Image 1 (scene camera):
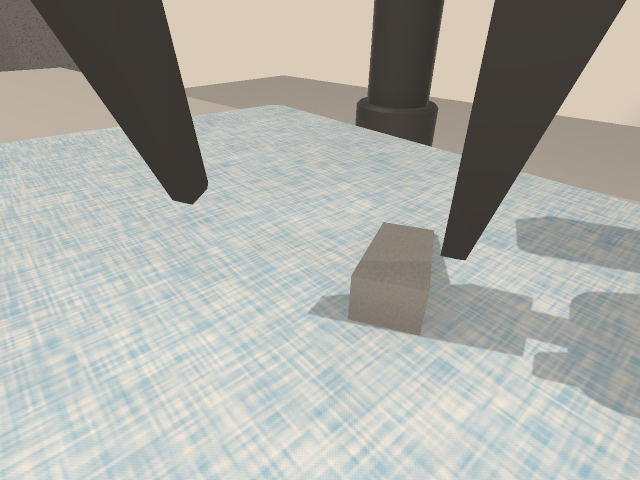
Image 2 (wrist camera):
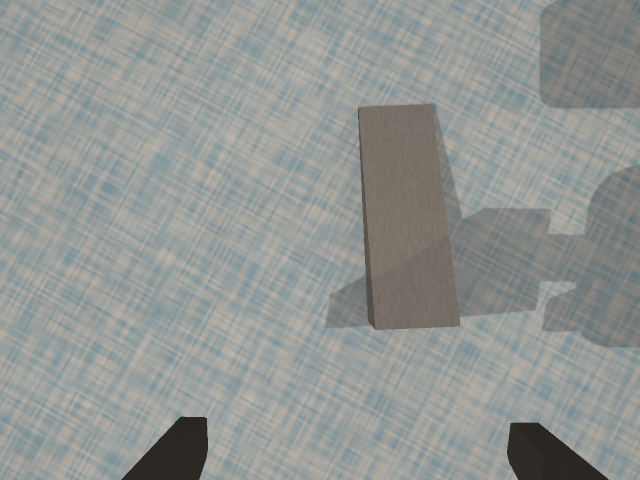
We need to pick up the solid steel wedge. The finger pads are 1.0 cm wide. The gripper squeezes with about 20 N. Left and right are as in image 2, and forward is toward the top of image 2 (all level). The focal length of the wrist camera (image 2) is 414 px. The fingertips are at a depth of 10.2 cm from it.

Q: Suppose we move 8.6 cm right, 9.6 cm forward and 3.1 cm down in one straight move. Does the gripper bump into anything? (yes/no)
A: no
